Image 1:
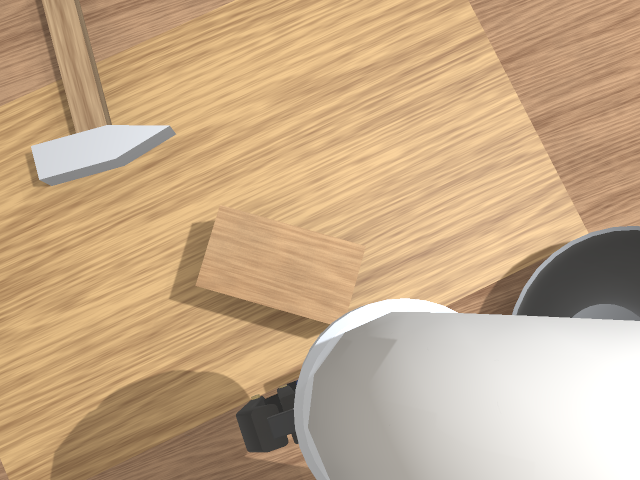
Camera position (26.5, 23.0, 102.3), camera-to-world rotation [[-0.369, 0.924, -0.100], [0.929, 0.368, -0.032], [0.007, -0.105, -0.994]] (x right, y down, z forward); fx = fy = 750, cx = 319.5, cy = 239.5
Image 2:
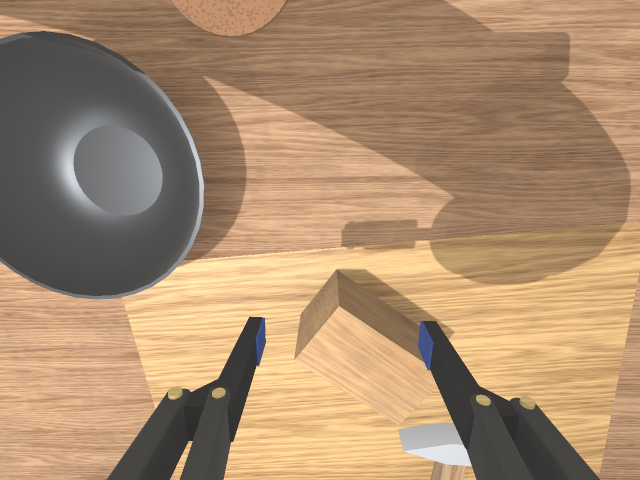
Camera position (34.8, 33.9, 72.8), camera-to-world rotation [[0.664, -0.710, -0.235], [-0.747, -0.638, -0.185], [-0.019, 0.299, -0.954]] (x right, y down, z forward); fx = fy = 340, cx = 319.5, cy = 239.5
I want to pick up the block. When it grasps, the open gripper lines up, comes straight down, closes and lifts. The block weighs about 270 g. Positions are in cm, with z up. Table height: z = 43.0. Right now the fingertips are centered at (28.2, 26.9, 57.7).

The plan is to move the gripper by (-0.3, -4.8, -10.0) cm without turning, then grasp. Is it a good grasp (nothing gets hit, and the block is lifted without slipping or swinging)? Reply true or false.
false

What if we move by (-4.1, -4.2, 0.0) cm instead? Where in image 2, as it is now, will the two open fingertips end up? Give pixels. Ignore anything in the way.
(278, 421) and (417, 425)

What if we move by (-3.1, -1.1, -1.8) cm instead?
(252, 358) and (385, 362)
